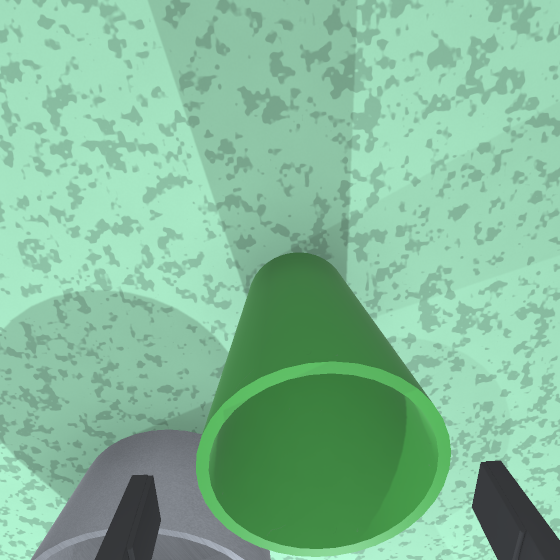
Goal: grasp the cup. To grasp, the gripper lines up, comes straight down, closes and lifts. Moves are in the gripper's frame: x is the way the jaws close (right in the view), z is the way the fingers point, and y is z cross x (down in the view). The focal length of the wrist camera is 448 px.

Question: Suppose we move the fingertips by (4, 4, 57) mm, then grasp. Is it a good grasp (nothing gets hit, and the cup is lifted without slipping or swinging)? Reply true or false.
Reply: true

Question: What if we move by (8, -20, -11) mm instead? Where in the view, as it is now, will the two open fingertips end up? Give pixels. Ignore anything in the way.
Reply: (174, 469) and (548, 454)

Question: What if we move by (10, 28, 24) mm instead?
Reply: (216, 497) and (462, 487)
